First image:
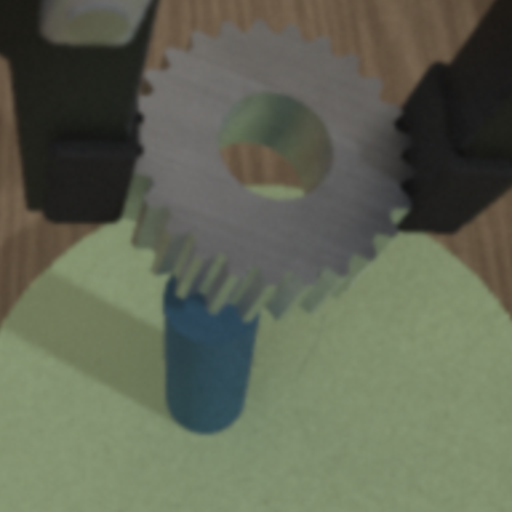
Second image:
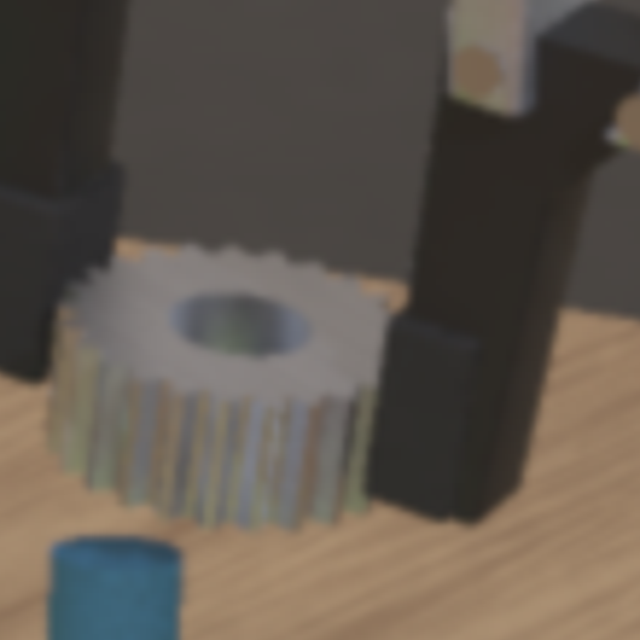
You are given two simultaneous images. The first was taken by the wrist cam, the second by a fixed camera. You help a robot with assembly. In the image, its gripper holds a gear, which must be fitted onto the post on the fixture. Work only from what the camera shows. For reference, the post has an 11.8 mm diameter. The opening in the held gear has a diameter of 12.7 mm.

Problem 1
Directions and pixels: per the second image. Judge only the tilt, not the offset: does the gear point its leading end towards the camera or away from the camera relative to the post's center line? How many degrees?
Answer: 11 deg away

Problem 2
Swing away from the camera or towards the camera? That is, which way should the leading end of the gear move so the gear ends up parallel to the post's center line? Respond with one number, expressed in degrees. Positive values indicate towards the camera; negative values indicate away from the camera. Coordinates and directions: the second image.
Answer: 11

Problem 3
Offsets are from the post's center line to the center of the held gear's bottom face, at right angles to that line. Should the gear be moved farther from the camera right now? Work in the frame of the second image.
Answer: No

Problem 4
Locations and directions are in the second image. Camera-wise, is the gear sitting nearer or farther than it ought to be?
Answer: farther

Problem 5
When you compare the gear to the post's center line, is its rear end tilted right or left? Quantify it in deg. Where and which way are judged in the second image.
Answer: 4 deg right

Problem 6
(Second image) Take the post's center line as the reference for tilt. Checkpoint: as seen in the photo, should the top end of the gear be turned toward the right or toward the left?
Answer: left
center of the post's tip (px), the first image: (212, 298)
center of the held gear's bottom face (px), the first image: (251, 191)
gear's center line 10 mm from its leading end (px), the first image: (271, 153)
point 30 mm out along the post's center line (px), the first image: (220, 152)
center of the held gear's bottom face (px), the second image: (223, 449)
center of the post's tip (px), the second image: (117, 552)
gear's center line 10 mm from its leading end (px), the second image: (237, 345)
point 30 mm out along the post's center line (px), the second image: (133, 210)
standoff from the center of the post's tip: 7.9 mm
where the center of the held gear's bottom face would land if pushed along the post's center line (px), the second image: (218, 537)
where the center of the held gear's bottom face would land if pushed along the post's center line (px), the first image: (247, 225)

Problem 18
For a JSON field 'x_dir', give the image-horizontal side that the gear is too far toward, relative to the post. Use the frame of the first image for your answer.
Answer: right

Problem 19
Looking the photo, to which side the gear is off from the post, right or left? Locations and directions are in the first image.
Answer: Right
